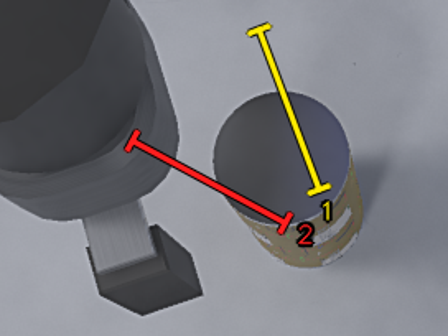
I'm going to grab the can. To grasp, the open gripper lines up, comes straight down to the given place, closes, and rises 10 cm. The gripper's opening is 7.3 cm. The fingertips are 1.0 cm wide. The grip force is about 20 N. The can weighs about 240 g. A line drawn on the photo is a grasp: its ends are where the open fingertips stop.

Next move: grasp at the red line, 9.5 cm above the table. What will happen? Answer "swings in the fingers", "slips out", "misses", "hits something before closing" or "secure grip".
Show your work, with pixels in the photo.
Open fingertips: [132, 140] and [285, 223]
Way in: a finger hits the can at [285, 198].
Answer: hits something before closing
